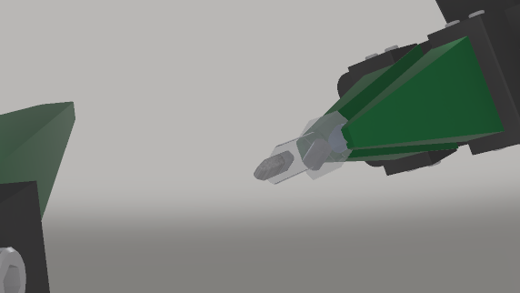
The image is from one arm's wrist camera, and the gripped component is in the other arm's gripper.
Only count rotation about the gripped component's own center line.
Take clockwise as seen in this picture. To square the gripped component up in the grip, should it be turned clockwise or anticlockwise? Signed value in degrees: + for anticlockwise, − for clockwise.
-31.4
